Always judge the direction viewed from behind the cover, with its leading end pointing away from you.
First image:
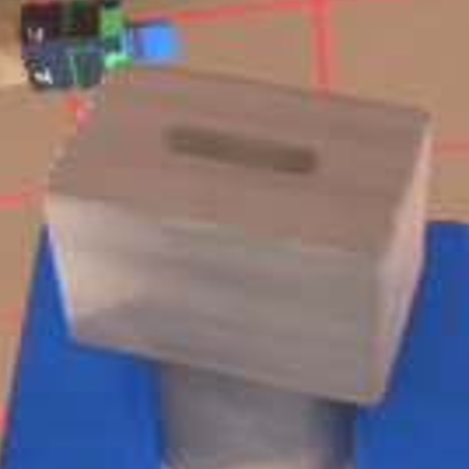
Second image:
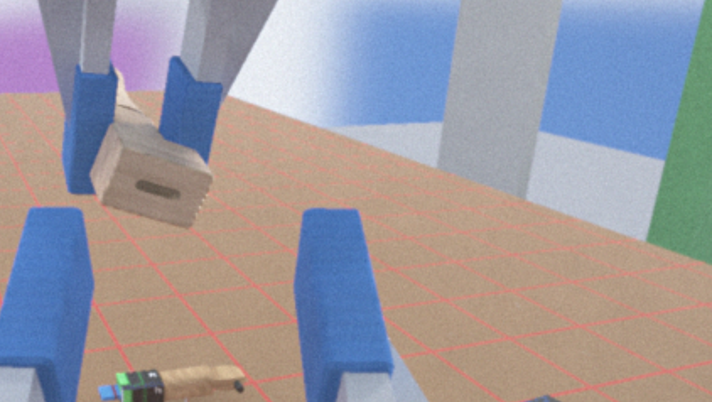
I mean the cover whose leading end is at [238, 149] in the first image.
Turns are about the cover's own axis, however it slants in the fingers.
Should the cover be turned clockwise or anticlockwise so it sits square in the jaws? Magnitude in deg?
clockwise, 16°
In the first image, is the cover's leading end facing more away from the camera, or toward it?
toward
